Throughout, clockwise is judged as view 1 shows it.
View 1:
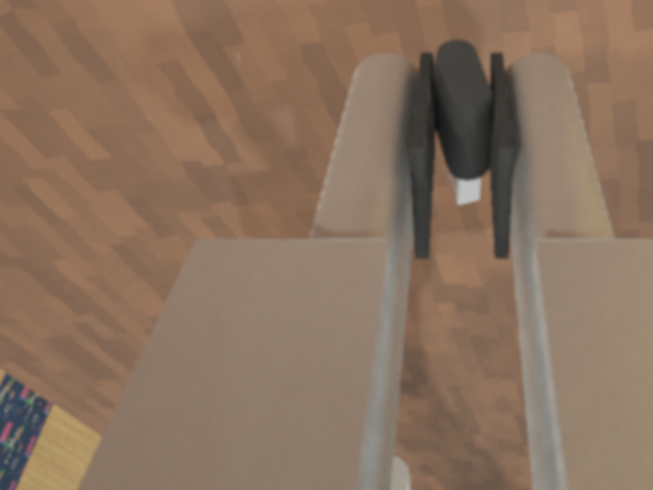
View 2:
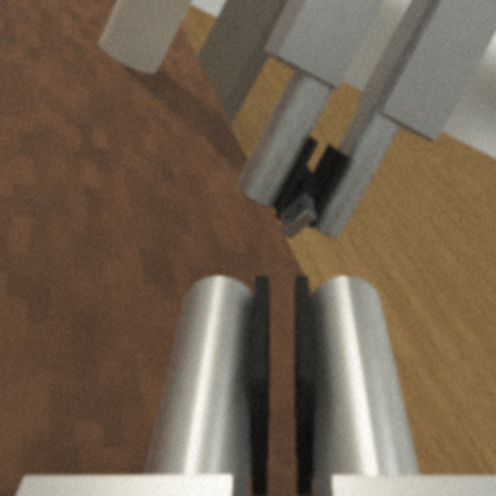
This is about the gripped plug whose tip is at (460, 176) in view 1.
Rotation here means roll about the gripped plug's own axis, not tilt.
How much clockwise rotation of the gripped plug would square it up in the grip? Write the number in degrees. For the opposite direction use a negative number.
+16

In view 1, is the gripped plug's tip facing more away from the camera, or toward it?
Away
